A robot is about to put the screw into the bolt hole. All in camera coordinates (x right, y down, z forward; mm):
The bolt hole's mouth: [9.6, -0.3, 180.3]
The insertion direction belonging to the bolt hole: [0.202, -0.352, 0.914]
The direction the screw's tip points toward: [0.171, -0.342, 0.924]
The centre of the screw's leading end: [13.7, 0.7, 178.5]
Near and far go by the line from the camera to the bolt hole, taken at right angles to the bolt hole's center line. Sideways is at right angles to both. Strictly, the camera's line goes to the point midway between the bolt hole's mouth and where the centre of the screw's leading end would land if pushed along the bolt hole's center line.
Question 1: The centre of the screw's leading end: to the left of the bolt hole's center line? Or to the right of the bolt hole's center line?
right
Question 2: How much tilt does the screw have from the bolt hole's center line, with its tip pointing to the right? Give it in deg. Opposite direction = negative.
-1
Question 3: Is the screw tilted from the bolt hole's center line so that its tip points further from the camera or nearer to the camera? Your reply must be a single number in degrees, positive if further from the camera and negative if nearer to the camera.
1
